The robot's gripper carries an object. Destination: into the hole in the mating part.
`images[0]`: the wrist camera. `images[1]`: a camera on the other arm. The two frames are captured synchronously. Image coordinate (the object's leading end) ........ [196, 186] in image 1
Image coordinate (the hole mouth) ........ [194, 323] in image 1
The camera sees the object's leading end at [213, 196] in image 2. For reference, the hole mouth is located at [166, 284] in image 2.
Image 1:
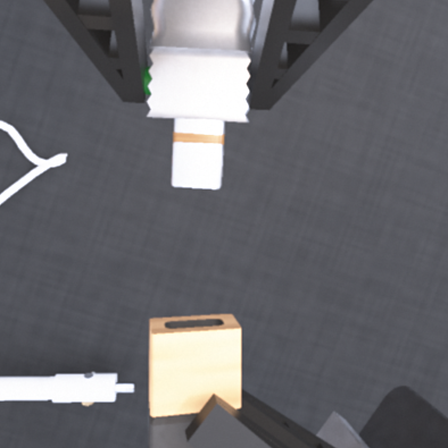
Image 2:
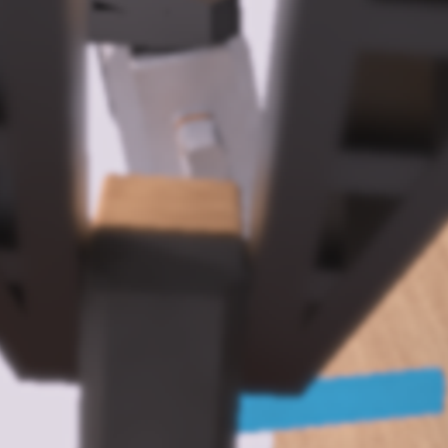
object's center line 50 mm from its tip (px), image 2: [175, 76]
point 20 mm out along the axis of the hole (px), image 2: [169, 216]
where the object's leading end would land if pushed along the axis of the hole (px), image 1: [195, 317]

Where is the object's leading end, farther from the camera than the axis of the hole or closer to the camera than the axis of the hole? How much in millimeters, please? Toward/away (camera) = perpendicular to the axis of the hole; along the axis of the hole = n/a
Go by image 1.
farther, 3.8 mm
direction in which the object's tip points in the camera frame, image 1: [-0.05, 1.00, 0.03]
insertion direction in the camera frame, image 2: [0.06, 0.40, -0.92]
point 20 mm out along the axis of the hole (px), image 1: [195, 217]
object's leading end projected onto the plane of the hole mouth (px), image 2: [216, 279]

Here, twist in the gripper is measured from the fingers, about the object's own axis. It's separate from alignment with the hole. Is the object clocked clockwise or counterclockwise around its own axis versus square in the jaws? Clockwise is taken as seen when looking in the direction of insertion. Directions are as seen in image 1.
clockwise
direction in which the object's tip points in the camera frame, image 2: [0.14, 0.43, -0.89]

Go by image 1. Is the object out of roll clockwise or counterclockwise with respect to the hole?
clockwise

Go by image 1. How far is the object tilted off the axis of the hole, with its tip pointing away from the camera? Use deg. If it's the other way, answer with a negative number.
4.3

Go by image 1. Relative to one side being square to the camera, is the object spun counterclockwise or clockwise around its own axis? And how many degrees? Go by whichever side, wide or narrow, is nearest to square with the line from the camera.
clockwise, 7.4°
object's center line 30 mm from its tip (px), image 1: [204, 34]

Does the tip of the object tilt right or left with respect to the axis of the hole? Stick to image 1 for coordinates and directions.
left

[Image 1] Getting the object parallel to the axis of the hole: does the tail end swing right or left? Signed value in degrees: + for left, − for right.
2.5

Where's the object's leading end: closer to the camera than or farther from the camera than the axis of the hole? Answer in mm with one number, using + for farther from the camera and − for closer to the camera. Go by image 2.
-0.4
